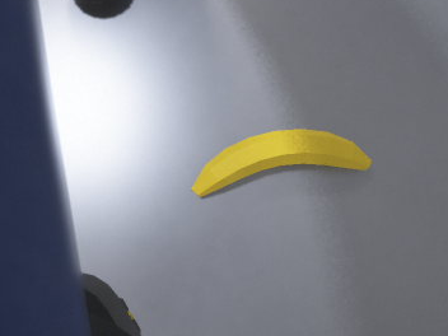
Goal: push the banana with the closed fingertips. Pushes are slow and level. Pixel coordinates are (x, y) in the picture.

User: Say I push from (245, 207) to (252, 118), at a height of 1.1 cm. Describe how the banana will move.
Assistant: It slides, and turns clockwise by about 50° (seen from above).
